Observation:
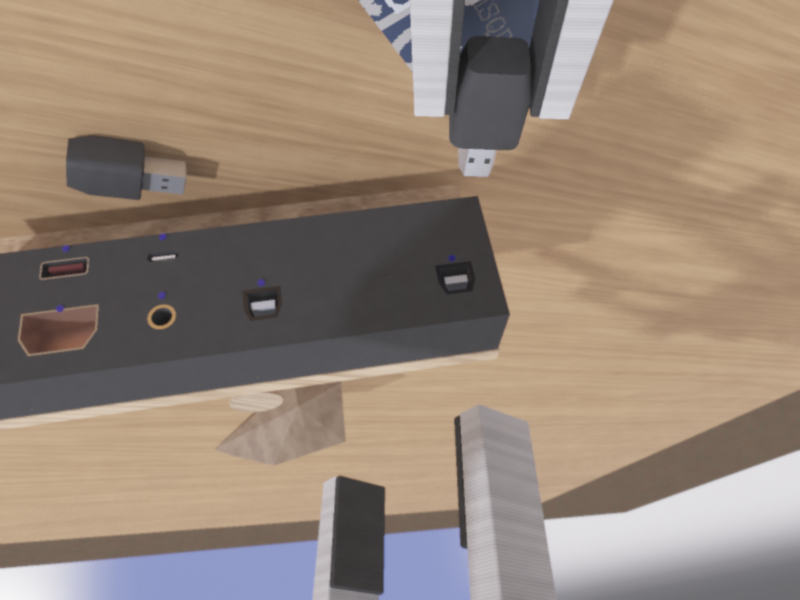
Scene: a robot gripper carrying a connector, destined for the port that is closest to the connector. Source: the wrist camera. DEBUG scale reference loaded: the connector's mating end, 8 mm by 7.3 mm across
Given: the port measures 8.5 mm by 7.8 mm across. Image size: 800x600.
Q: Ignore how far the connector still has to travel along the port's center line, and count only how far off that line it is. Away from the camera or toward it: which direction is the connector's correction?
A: Toward the camera.
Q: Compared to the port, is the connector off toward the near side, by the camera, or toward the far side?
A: Toward the far side, 4.9 mm.
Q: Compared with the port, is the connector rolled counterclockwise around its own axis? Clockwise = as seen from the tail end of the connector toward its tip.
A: No
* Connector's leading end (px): [475, 164]
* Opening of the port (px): [456, 278]
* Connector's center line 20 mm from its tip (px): [488, 101]
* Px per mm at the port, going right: 3.5
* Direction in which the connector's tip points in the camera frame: [-0.04, 0.46, 0.89]
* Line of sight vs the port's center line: 31°
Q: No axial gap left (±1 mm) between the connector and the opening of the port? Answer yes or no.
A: No
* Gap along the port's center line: 0.0436 m
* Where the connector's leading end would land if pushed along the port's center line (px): [458, 263]
